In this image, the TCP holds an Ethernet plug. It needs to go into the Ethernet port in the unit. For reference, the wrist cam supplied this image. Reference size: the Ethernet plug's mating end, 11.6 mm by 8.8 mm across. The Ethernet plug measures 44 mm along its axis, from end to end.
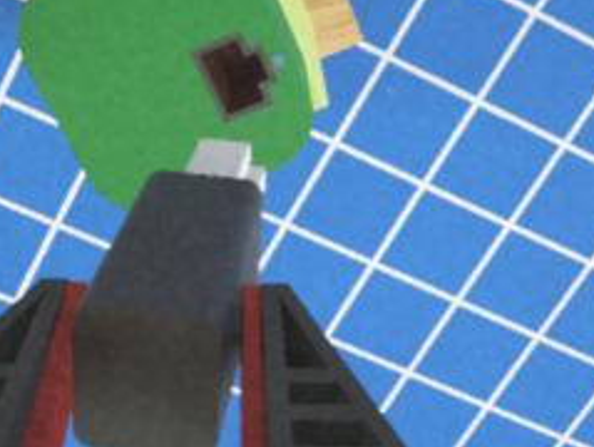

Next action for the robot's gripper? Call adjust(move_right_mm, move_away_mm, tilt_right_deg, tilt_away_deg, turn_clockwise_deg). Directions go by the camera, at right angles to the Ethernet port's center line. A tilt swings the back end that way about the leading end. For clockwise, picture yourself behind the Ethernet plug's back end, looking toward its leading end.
adjust(0.7, -0.9, 9, 1, -25)
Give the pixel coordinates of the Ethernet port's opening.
(232, 77)
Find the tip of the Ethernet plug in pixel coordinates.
(224, 179)
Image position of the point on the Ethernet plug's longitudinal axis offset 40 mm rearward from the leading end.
(155, 359)
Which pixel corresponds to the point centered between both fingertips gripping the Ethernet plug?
(165, 311)
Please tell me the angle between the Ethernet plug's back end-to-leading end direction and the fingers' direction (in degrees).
9°
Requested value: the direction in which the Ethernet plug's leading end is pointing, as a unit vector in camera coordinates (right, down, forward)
[0.10, -0.32, 0.94]
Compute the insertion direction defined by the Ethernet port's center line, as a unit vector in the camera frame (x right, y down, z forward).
[-0.05, -0.35, 0.93]
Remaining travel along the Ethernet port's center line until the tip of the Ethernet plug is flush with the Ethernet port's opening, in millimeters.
34.3 mm
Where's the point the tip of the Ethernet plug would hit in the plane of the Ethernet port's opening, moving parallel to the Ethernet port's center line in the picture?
(228, 82)
